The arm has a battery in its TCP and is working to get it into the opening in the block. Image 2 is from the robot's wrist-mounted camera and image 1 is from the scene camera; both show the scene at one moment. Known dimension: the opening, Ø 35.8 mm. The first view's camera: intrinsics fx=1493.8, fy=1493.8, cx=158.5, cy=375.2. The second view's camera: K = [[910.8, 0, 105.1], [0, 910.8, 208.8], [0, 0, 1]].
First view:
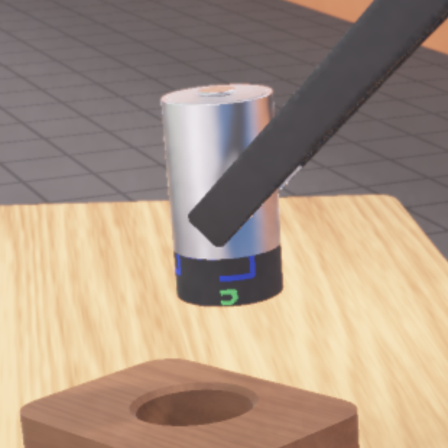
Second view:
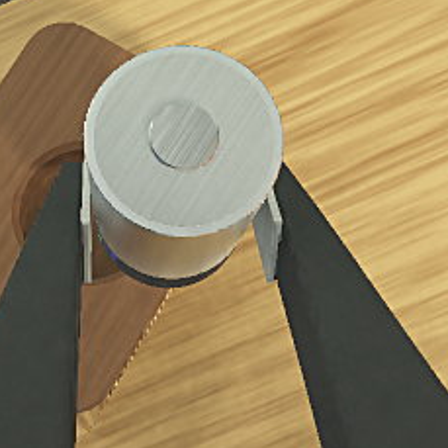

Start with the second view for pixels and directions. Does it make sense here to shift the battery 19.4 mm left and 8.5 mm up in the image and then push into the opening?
Yes. It's already straight, so go ahead.
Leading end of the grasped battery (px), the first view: (230, 291)
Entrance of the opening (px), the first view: (193, 403)
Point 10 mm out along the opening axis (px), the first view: (191, 372)
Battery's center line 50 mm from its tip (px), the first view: (219, 130)
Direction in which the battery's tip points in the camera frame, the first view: [0.08, 0.94, 0.34]
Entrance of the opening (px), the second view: (86, 211)
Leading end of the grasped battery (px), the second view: (168, 217)
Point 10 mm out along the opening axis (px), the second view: (85, 202)
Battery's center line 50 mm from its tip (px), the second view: (180, 156)
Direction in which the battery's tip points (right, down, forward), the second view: [0.03, 0.22, 0.97]
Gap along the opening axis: 29.7 mm
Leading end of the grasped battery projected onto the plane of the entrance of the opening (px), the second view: (160, 243)
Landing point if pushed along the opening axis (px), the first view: (237, 383)
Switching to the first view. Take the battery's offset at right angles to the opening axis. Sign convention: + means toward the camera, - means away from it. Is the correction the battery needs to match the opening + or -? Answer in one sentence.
The correction is +.
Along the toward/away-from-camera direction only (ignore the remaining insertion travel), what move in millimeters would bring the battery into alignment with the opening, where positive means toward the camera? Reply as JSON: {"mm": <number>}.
{"mm": 16.0}
